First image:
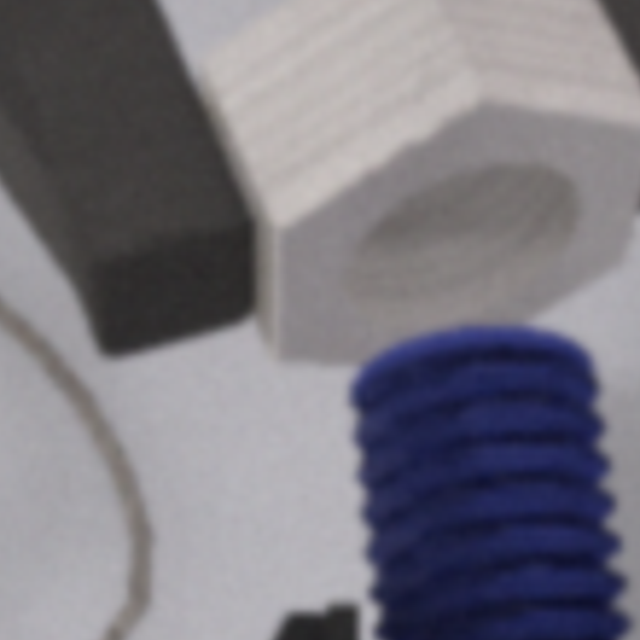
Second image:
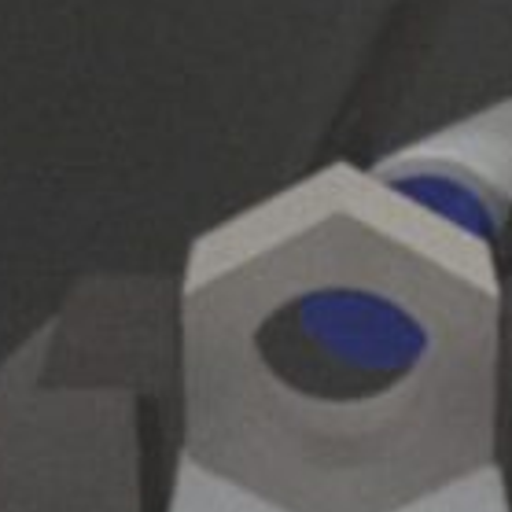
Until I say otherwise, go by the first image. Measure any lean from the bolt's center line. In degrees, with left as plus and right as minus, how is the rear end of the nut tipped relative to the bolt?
+16.0°

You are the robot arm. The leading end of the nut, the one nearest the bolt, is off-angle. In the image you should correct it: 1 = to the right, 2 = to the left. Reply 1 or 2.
2

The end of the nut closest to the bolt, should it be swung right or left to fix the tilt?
It should be swung left.

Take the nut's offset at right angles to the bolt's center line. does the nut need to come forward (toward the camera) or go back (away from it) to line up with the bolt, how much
forward, 1.4 mm

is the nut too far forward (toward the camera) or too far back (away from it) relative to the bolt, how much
too far back, 1.4 mm

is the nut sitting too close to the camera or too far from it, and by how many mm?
too far from the camera, 1.4 mm

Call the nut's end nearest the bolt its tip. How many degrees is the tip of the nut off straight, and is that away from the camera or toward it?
7.0°, toward the camera
